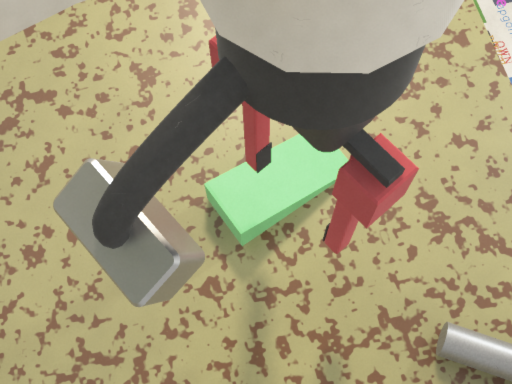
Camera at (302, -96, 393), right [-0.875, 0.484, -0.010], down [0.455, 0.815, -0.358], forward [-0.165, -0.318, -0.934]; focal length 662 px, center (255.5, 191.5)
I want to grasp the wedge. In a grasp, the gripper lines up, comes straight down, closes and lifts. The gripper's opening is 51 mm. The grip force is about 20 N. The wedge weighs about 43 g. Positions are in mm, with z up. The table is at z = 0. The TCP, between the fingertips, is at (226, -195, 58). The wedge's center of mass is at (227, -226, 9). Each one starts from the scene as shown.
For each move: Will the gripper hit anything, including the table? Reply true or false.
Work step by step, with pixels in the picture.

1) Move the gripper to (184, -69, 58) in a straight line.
Path of the gripper's tip: (296, 200) to (501, 372)
Height above the table: 58 mm to 58 mm
Nothing is in the way.
Answer: false

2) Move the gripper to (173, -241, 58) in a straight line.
Path of the gripper's tip: (296, 200) to (336, 93)
Height above the table: 58 mm to 58 mm
Nothing is in the way.
Answer: false
